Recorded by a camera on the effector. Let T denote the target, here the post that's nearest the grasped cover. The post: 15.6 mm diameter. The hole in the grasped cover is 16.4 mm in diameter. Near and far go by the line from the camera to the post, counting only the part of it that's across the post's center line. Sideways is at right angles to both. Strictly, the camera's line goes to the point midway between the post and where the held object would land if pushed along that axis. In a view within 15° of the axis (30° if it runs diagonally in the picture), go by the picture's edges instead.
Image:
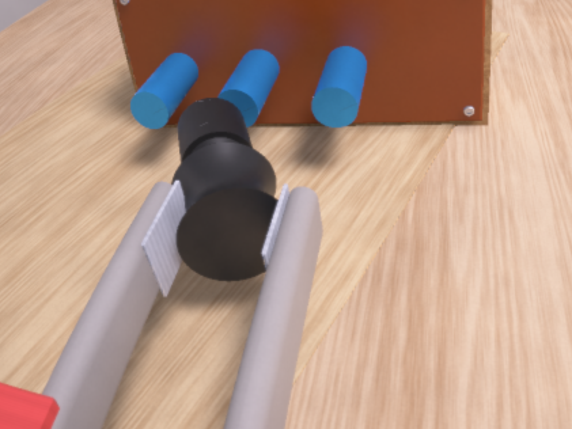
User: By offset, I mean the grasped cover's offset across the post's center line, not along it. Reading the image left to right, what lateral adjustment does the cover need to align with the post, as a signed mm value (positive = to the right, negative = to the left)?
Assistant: +4 mm
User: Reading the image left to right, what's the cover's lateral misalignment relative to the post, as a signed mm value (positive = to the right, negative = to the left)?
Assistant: -4 mm
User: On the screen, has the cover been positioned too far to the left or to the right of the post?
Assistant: It has been positioned too far to the left.
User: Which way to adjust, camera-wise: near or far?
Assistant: Near.
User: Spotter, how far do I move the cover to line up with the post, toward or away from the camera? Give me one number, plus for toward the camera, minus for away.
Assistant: +4 mm
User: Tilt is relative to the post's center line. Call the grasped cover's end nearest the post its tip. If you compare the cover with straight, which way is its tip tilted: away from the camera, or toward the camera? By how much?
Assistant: Away from the camera, 15.3 degrees
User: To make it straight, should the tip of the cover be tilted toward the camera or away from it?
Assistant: The tip should be tilted 15.3° toward the camera.
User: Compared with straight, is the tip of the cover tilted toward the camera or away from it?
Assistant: The tip is tilted 15.3° away from the camera.
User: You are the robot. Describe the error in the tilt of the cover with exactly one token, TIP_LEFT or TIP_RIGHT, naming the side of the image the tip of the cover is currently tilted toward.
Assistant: TIP_LEFT
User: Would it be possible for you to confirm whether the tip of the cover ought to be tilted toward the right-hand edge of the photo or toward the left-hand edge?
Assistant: It ought to be tilted toward the right-hand edge.
